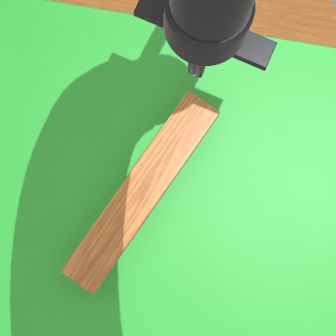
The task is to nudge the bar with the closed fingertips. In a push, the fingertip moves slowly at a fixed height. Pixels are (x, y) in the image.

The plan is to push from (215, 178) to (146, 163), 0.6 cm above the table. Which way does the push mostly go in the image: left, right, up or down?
left

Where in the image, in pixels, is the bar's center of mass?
(141, 191)

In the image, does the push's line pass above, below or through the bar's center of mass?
Above it

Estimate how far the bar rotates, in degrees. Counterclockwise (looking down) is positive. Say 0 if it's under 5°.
19
